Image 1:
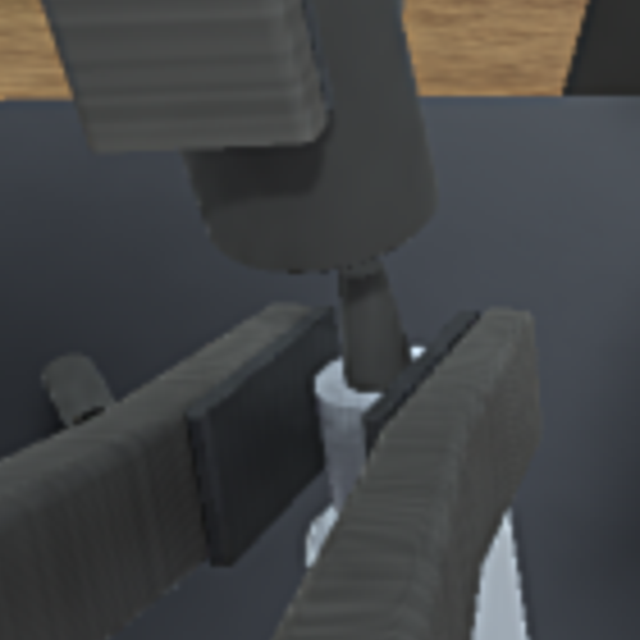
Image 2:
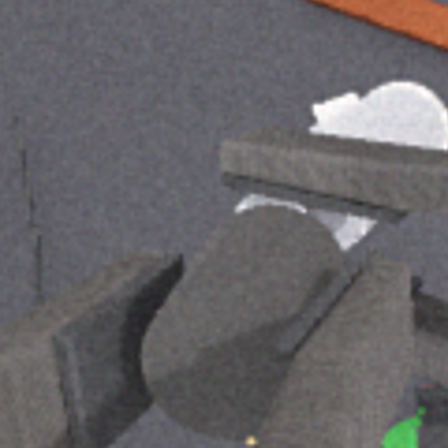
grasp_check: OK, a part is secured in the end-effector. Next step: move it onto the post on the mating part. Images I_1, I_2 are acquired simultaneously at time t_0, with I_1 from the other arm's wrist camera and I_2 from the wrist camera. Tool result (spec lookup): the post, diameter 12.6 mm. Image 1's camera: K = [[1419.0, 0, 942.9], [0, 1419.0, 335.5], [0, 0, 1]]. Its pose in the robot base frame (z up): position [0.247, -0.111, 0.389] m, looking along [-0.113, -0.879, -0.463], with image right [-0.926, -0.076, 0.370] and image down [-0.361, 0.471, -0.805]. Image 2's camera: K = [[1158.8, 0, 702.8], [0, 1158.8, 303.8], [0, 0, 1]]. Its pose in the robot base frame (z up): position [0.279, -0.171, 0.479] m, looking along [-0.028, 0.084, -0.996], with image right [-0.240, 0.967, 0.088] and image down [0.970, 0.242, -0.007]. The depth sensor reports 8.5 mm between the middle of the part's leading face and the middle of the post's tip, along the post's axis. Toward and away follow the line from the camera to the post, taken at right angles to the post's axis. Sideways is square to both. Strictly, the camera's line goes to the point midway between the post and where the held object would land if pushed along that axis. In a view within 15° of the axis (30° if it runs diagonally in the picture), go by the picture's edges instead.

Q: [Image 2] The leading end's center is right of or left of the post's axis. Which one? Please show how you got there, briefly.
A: Leading end at [276, 269], post at [245, 250]
Gap along the axis ≈ 8.5 mm
Pushed straight on, it lands at [298, 251]
Its miss has a component of 52.6 px right
Scale that way ≈ 7.38 px/mm
Offset = 52.6 / 7.38 = 7.1 mm
So: right
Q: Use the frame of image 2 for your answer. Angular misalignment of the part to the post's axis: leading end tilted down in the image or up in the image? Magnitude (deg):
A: up, 1°
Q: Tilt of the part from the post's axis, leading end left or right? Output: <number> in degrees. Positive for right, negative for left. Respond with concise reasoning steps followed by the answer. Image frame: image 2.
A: Leading end at [276, 269]
30 mm back along its center line: [235, 358]
If it were straight, that would be at [175, 356]
The difference has a component of 56.5 px right
At about 9.58 px/mm, that's 56.5 / 9.58 = 5.9 mm
Its tail end leans asin(5.9 / 30) = 11° that way, so its leading end points left
So: -11
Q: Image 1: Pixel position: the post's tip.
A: [361, 267]
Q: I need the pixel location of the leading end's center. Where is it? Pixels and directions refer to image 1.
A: [326, 209]
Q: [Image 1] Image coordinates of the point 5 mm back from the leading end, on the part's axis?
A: [312, 157]
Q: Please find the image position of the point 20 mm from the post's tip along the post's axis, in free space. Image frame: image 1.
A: [320, 45]
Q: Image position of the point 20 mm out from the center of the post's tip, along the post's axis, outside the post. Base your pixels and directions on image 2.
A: [182, 297]
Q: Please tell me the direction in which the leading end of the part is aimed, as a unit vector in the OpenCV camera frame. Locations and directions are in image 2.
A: [-0.20, -0.34, 0.92]
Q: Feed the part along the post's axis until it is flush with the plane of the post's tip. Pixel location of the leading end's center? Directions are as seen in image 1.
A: [344, 303]
